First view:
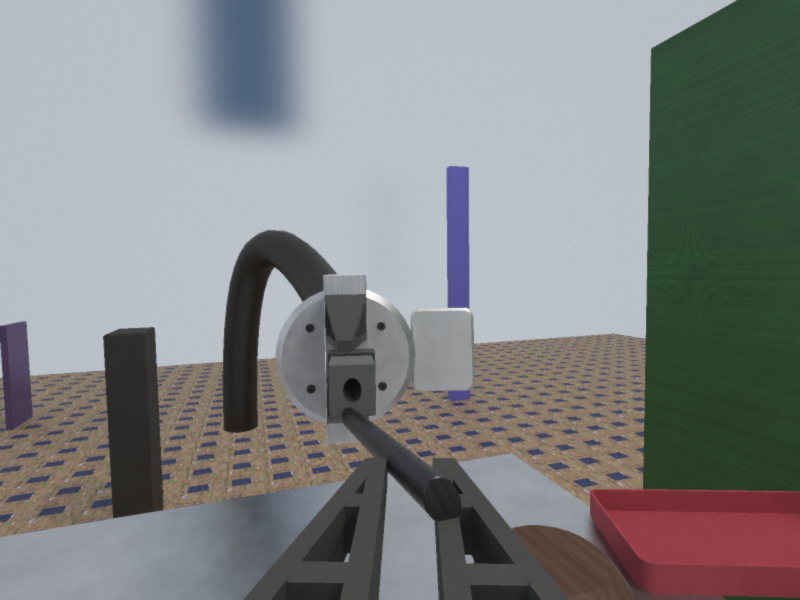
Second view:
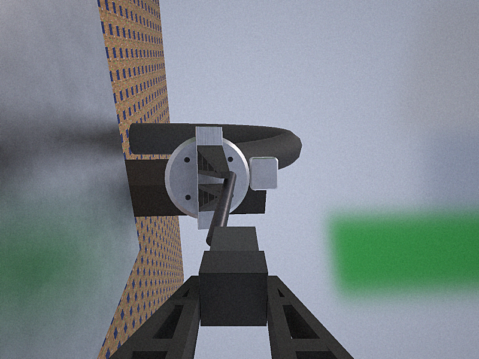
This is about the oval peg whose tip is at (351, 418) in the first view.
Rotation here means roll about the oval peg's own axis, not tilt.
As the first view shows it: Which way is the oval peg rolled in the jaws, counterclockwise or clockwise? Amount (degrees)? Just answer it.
28° counterclockwise
